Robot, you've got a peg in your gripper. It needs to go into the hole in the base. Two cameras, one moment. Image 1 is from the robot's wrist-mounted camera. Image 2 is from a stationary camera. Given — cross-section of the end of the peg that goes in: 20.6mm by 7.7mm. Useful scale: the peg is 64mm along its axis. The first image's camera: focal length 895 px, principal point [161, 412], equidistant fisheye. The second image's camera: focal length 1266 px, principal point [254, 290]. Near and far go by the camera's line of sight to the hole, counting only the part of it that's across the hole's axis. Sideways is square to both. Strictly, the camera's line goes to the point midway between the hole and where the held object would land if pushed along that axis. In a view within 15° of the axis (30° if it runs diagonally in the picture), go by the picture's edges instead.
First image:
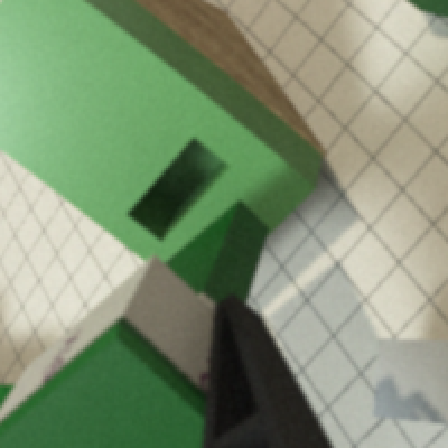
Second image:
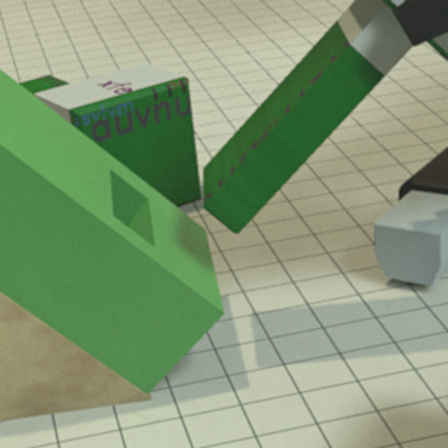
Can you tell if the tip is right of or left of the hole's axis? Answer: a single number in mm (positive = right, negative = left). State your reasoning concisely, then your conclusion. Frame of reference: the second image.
Tip at [217, 202], hole at [131, 206]
Gap along the axis ≈ 9.9 mm
Pushed straight in, it lands at [180, 242]
Its miss has a component of 60.2 px right
Scale that way ≈ 5.8 px/mm
Offset = 60.2 / 5.8 = 10.4 mm
Final answer: 10.4

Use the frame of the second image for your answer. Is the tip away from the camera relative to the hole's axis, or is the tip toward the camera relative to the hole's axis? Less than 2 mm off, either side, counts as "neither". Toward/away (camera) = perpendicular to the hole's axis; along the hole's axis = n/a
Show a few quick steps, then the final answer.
The second image: tip at [217, 202], hole at [131, 206]
The first image: tip at [215, 245], hole at [177, 190]
Let g be the gap along the axis, d the offset away from the second image's camera, and s the offset to the right in the second image
s ≈ 10.4 mm
In the second image it looks 10.5 mm out along the axis: 0.96 g + 0.26 d - 0.01 s = 10.5
In the first image it looks 5.6 mm out along the axis: 0.42 g - 0.79 d + 0.45 s = 5.6
Solving: g = 9.9 mm, d = 4.1 mm
Final answer: away

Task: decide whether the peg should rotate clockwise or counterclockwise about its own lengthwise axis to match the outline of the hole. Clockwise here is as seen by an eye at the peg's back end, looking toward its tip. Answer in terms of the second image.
counterclockwise

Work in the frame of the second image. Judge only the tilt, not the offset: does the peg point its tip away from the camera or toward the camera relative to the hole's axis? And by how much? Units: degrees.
1° away
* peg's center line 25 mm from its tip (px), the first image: [188, 312]
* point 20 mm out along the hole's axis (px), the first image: [154, 233]
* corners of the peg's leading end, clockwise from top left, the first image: [167, 263], [240, 201], [265, 227], [191, 287]
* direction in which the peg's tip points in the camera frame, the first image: [0.23, -0.59, 0.78]
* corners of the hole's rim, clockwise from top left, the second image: [110, 168], [148, 198], [155, 247], [113, 215]
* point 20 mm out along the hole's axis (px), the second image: [208, 121]
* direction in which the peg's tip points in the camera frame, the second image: [-0.67, 0.70, 0.26]
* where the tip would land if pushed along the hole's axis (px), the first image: [223, 224]
